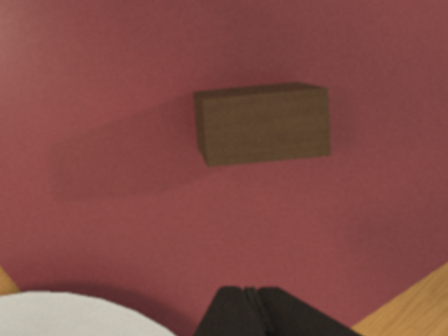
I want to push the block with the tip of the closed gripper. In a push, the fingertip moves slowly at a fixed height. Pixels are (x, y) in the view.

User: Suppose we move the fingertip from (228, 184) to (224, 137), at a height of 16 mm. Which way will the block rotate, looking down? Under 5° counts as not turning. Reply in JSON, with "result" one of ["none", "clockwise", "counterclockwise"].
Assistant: {"result": "clockwise"}
